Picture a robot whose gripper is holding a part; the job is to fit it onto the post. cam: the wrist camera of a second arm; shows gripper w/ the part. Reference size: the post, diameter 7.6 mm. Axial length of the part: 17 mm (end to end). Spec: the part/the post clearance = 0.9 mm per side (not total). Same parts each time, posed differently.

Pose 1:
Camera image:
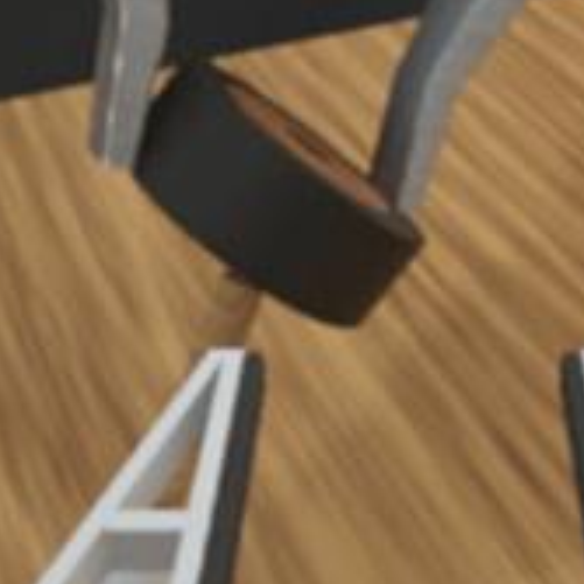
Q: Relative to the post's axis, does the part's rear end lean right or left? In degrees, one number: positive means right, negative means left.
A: 18

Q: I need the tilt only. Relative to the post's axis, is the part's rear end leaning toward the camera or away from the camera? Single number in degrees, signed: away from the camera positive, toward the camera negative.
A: 1

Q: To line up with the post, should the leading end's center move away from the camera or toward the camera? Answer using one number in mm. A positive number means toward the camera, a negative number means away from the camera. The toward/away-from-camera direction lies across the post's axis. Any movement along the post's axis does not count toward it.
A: -3.0

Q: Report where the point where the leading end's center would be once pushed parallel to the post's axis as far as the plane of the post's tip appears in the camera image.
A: [224, 278]

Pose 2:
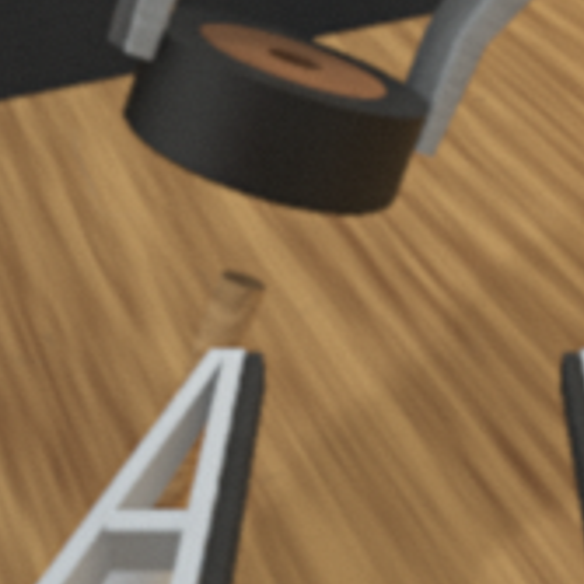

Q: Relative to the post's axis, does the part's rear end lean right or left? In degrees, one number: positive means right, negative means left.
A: -1

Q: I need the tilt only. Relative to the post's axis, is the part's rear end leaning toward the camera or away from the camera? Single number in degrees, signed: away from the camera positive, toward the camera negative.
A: -7

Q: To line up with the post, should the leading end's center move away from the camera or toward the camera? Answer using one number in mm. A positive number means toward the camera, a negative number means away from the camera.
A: 8.7

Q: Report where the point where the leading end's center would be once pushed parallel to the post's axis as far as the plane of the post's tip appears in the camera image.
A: [222, 257]

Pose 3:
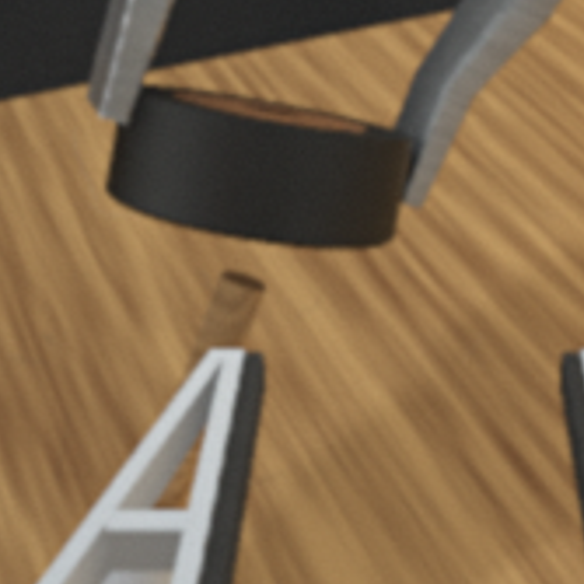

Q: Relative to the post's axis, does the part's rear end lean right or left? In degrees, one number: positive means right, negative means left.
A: -10

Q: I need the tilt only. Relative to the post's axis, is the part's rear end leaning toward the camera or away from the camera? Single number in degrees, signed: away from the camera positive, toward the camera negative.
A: 3

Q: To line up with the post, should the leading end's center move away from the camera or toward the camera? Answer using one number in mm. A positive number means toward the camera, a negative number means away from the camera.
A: 3.9

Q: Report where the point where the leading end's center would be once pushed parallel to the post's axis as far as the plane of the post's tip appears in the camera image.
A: [231, 268]
